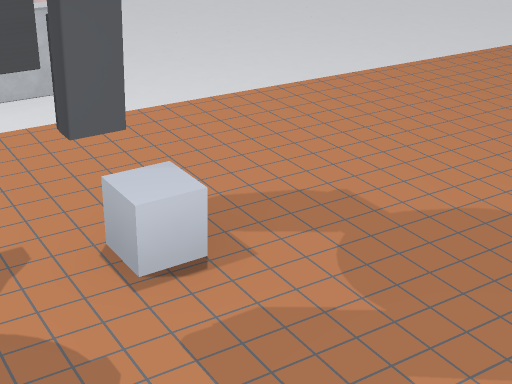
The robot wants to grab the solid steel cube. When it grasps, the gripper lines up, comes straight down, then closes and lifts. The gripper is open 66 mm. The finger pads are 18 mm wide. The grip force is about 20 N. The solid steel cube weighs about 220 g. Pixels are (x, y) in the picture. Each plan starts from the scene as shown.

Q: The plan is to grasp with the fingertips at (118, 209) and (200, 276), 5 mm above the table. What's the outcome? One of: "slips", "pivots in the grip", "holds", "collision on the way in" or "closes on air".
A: holds

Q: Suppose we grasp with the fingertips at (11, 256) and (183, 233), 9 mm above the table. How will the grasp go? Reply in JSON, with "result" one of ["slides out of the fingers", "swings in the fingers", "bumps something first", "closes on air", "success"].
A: {"result": "bumps something first"}

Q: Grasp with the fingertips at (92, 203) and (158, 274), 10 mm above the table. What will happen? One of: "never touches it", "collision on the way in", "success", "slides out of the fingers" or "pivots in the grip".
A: success

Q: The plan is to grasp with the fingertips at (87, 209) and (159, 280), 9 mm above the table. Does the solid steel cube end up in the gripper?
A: Yes

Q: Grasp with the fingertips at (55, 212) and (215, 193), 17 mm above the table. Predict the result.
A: It's held firmly, and lifts cleanly.

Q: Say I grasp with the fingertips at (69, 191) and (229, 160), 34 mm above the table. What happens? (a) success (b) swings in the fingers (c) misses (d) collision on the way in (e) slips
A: c

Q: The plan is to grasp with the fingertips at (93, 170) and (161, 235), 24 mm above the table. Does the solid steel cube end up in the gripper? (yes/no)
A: yes

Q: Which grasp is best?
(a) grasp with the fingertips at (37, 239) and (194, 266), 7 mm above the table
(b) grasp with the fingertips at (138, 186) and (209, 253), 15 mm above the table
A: (b)
